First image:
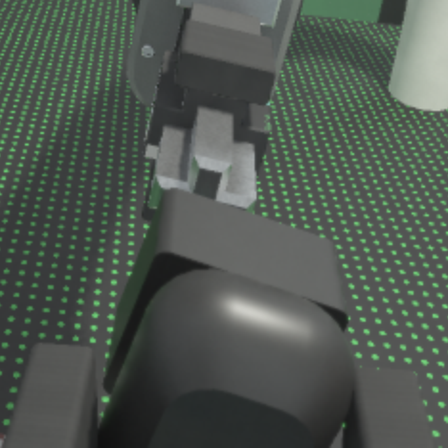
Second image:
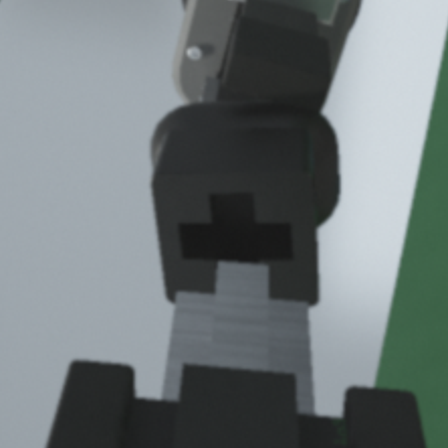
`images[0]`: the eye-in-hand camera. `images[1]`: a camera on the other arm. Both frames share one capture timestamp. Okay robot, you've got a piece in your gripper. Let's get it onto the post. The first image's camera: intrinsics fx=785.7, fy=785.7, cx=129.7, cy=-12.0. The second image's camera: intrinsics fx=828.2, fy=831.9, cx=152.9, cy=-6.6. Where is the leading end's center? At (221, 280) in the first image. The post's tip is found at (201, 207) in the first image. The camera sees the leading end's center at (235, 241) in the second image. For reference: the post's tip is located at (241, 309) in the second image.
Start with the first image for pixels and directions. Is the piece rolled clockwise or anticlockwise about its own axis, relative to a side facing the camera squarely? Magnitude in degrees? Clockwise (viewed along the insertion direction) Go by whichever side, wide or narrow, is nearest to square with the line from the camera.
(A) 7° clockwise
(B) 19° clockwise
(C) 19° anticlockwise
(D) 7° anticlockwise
B
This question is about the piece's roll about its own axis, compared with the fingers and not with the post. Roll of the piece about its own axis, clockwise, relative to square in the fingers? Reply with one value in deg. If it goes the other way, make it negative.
19
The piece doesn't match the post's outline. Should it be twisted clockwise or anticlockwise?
anticlockwise
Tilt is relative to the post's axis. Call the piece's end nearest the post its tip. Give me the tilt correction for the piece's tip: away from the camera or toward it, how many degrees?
Away from the camera, 2°
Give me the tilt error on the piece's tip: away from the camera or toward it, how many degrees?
Toward the camera, 2°
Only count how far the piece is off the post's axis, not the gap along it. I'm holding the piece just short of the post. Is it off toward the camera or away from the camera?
It's off toward the camera.
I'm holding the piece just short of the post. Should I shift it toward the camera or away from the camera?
I should shift it away from the camera.
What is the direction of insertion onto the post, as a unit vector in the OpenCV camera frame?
[0.12, -0.30, 0.94]
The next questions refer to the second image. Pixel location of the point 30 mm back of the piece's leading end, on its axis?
(244, 165)
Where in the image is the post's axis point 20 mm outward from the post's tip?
(244, 239)
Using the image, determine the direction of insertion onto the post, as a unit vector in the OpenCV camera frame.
[-0.13, 0.35, -0.93]
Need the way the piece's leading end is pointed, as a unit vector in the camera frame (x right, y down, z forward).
[-0.17, 0.34, -0.93]
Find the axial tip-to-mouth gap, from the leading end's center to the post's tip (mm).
25.0 mm
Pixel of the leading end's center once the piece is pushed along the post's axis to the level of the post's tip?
(230, 329)
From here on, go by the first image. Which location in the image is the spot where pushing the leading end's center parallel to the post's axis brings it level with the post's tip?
(223, 205)
